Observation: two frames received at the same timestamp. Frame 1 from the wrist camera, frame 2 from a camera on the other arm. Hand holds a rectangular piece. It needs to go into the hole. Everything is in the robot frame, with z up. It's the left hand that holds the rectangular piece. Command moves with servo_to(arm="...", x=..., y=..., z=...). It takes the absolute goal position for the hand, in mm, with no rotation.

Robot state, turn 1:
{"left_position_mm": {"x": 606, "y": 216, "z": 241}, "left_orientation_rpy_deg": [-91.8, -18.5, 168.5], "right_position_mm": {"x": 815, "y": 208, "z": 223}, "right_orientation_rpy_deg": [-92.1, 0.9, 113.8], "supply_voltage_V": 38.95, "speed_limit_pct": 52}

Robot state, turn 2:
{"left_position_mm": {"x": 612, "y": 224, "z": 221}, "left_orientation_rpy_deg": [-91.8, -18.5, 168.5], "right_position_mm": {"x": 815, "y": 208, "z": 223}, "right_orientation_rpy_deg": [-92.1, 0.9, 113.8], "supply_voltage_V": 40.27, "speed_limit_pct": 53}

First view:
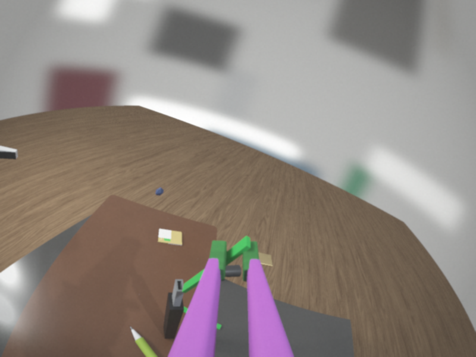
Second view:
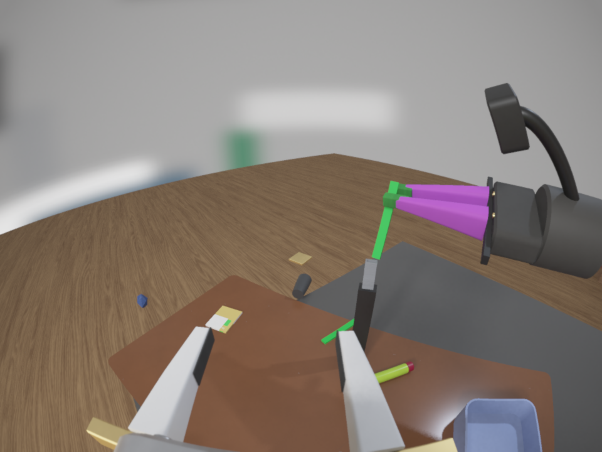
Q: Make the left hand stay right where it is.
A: servo_to(arm="left", x=612, y=224, z=221)
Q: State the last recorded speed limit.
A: 53%
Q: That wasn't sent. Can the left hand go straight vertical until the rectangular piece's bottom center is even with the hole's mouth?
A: servo_to(arm="left", x=612, y=224, z=219)
